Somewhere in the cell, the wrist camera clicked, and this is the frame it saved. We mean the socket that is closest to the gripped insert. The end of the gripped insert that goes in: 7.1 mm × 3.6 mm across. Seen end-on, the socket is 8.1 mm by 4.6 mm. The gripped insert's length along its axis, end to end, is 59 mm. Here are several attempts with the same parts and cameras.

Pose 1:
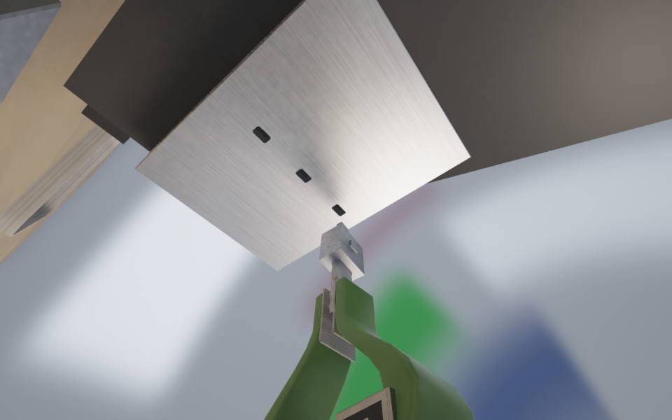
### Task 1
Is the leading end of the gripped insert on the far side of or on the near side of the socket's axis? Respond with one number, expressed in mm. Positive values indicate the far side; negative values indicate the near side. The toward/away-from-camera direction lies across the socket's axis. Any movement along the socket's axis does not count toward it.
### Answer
+3.3
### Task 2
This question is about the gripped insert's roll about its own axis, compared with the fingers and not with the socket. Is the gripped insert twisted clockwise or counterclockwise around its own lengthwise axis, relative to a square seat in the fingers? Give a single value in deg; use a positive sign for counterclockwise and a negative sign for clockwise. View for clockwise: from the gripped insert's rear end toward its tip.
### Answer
-12
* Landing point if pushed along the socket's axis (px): (342, 215)
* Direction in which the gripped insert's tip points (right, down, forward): [0.02, -0.53, 0.85]
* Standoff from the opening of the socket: 9.1 mm

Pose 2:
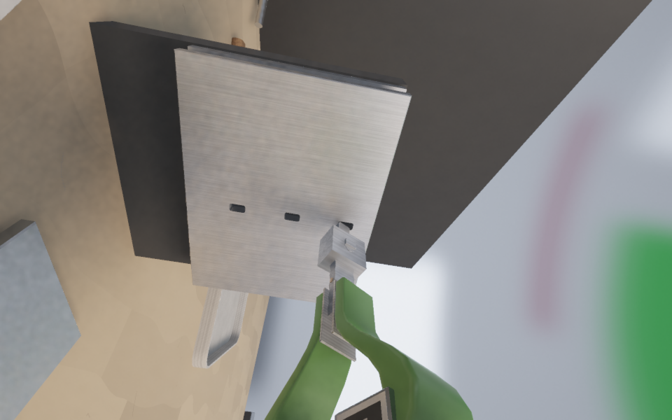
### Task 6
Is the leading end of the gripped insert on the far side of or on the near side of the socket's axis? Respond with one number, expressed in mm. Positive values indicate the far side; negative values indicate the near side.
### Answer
-0.2
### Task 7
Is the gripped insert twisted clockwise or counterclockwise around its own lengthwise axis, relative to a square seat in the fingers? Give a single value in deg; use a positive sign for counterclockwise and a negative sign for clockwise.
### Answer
+8
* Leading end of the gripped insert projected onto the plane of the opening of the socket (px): (342, 225)
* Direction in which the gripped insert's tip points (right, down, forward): [0.02, -0.53, 0.85]
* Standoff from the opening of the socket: 0.5 mm
